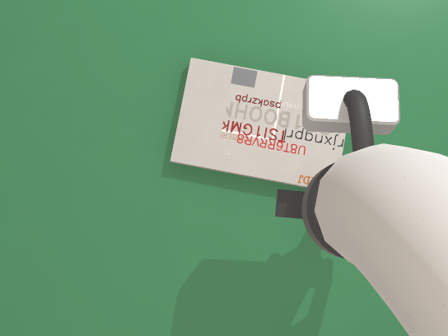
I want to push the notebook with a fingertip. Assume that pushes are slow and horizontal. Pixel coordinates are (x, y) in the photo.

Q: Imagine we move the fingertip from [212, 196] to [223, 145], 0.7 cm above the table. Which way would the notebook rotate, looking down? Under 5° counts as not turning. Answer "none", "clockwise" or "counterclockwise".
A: clockwise
